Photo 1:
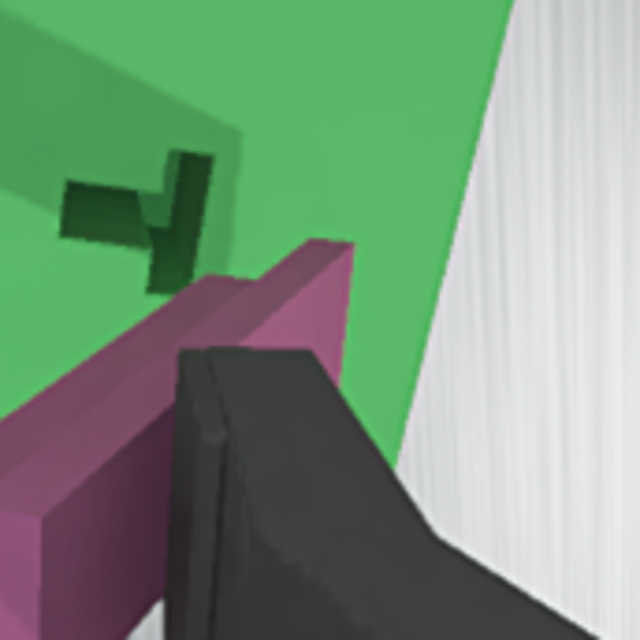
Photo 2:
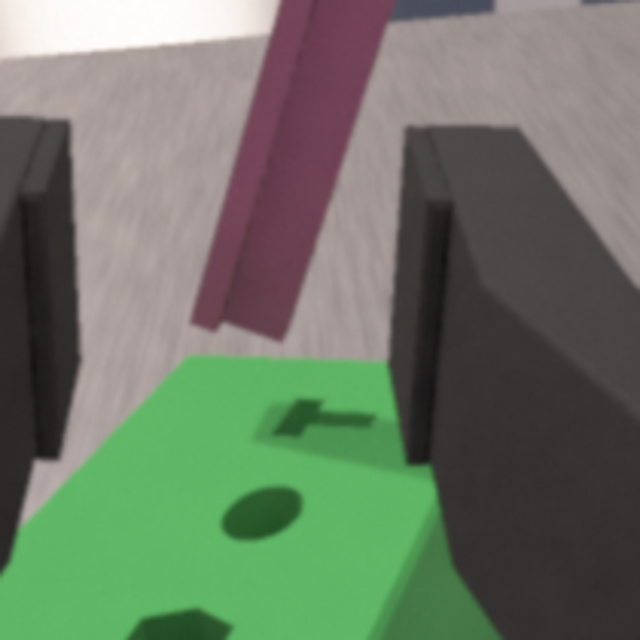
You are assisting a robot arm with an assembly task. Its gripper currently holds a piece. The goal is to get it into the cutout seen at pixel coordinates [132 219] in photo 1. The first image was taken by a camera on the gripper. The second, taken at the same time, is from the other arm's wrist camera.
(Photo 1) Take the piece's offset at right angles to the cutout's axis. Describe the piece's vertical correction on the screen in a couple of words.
Move it up

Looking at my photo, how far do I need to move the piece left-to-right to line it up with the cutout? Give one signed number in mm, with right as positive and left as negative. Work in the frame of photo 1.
-12.7 mm

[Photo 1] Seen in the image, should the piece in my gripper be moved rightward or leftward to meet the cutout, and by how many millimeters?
Leftward, 12.7 mm

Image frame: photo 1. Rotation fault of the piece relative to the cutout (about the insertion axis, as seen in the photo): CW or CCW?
CCW

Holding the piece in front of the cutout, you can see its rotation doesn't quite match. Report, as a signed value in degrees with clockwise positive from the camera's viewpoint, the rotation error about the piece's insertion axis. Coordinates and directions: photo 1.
-7 degrees

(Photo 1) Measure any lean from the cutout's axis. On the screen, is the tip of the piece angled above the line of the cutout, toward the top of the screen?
No

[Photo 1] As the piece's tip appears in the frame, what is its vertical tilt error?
Tip tilted down

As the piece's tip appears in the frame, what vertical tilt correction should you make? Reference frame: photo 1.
Tip tilted up

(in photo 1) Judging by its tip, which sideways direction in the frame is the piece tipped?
Right
